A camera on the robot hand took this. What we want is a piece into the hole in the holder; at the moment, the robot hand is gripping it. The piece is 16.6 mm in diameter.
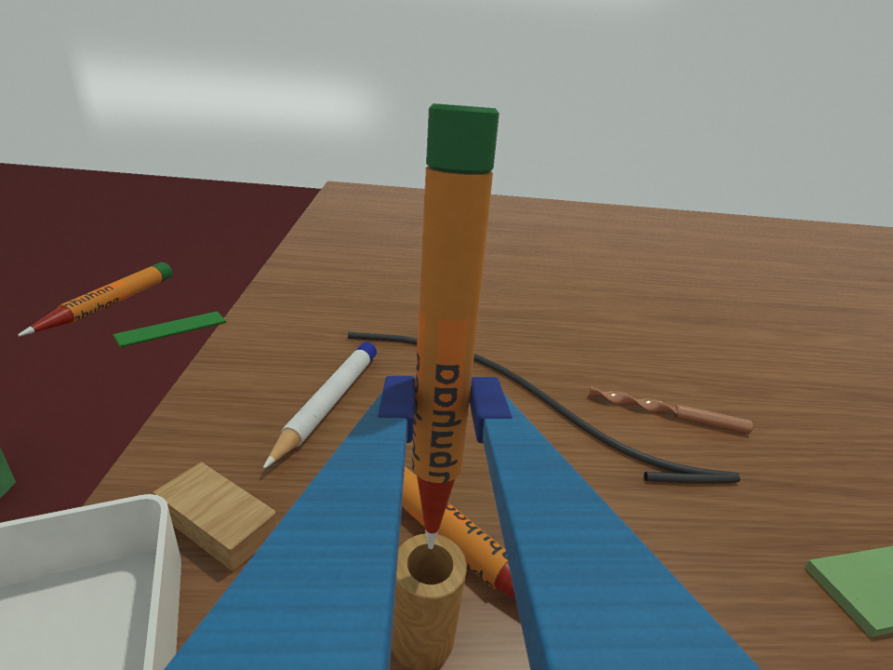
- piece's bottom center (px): (430, 547)
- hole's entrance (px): (430, 563)
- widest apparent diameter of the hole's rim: 46 px
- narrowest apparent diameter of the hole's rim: 41 px
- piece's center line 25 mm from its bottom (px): (434, 493)
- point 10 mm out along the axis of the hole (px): (432, 545)
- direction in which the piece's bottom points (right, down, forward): [-0.07, 0.90, 0.43]
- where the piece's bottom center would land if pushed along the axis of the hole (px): (428, 565)
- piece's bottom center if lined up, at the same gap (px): (432, 545)
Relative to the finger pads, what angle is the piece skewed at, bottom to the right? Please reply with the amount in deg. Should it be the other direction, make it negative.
-2
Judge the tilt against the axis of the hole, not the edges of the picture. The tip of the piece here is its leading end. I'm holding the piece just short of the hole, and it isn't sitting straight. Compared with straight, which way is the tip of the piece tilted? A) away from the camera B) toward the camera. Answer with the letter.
B
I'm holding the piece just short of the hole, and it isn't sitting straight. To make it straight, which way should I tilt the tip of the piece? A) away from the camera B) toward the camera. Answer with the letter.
A
